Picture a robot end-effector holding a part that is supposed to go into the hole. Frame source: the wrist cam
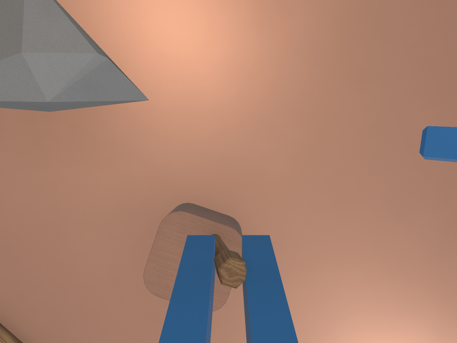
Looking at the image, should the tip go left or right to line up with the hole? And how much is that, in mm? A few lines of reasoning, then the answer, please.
Tip at [214, 240], hole at [214, 240]
Gap along the axis ≈ 0.6 mm
Pushed straight in, it lands at [214, 240]
Its miss has a component of 0.0 px left
Scale that way ≈ 2.13 px/mm
Offset = 0.0 / 2.13 = 0.0 mm
Answer: 0.0 mm

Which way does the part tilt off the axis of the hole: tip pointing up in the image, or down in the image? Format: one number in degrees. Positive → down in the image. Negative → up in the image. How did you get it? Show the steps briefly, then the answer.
Tip at [214, 240]
50 mm back along its center line: [230, 268]
If it were straight, that would be at [207, 280]
The difference has a component of 11.4 px up in the image
At about 3.16 px/mm, that's 11.4 / 3.16 = 3.6 mm
Its back end leans asin(3.6 / 50) = 4° that way, so its tip points down in the image
Answer: 4

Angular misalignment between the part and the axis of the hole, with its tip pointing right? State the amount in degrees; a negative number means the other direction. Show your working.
Tip at [214, 240]
50 mm back along its center line: [230, 268]
If it were straight, that would be at [207, 280]
The difference has a component of 22.9 px right
At about 3.2 px/mm, that's 22.9 / 3.2 = 7.2 mm
Its back end leans asin(7.2 / 50) = 8° that way, so its tip points left
Answer: -8
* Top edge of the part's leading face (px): [214, 234]
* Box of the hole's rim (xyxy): [208, 234, 221, 247]
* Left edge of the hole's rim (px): [208, 240]
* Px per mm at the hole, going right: 2.1
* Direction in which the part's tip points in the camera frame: [-0.14, 0.04, 0.99]
